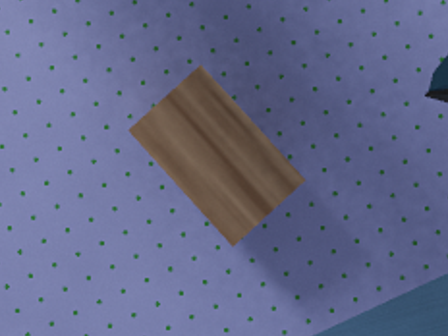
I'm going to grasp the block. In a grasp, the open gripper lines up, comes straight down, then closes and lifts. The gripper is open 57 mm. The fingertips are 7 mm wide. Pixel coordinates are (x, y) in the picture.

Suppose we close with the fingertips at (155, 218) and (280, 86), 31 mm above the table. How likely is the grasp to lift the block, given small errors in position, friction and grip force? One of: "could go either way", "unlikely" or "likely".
likely
